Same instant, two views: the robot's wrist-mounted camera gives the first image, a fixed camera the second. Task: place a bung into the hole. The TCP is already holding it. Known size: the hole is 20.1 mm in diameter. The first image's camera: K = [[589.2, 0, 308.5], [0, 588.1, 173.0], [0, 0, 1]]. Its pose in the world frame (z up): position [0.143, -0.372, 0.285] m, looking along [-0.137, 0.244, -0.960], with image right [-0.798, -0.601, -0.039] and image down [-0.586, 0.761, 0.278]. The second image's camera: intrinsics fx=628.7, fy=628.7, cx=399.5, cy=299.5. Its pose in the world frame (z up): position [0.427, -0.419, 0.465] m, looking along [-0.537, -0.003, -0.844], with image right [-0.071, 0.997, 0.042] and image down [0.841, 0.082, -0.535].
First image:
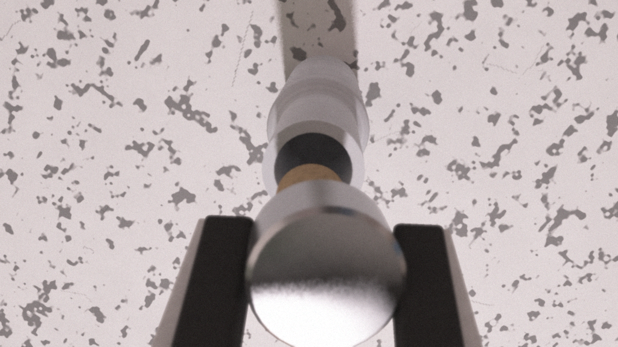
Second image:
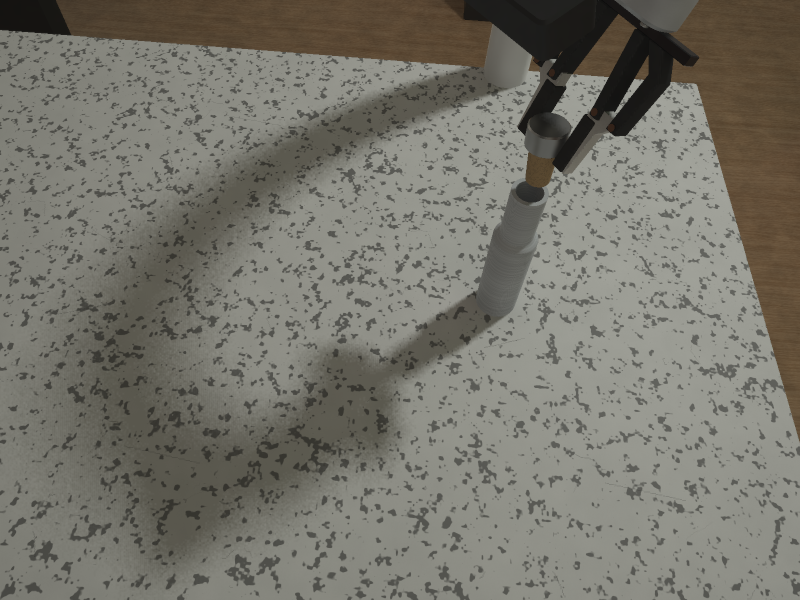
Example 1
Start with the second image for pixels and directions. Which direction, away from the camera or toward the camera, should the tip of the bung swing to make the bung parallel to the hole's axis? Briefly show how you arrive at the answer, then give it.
Tip at x=537, y=179
30 mm back along its center line: x=545, y=143
If it were straight, that would be at x=548, y=146
The difference has a component of 2.1 px away from the camera
At about 1.08 px/mm, that's 2.1 / 1.08 = 1.9 mm
Its back end leans asin(1.9 / 30) = 4° that way, so its tip points toward the camera
=> Away
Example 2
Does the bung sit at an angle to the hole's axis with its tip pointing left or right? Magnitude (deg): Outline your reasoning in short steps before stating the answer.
Tip at x=537, y=179
30 mm back along its center line: x=545, y=143
If it were straight, that would be at x=548, y=146
The difference has a component of 3.3 px left
At about 1.57 px/mm, that's 3.3 / 1.57 = 2.1 mm
Its back end leans asin(2.1 / 30) = 4° that way, so its tip points right
=> Right, 4 degrees
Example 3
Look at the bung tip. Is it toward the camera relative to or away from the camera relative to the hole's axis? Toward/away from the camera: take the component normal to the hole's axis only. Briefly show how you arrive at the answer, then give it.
The second image: tip at x=537, y=179, hole at x=529, y=191
The first image: tip at x=310, y=197, hole at x=313, y=170
Let g be the gap along the axis, d the offset away from the second image's camera, and s the offset to the right in the second image
s ≈ 2.3 mm
In the second image it looks 9.5 mm out along the axis: 0.7 g + 0.72 d = 9.5
In the first image it looks 0.2 mm across the axis (right is positive): 0.69 d - 0.72 s = 0.2
Solving: g = 10.8 mm, d = 2.7 mm
=> Away
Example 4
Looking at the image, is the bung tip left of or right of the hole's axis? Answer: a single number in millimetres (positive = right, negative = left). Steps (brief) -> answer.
Tip at x=537, y=179, hole at x=529, y=191
Gap along the axis ≈ 10.9 mm
Pushed straight in, it lands at x=534, y=189
Its miss has a component of 3.3 px right
Scale that way ≈ 1.45 px/mm
Offset = 3.3 / 1.45 = 2.3 mm
=> +2.3
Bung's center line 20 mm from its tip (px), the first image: x=316, y=228
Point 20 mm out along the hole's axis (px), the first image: x=310, y=195
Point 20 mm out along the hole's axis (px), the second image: x=536, y=171
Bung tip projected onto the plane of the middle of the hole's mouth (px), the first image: x=312, y=184
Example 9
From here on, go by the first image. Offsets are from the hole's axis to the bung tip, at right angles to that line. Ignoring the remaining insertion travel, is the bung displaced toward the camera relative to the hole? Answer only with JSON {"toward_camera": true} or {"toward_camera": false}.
{"toward_camera": false}
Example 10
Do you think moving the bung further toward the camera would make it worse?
No
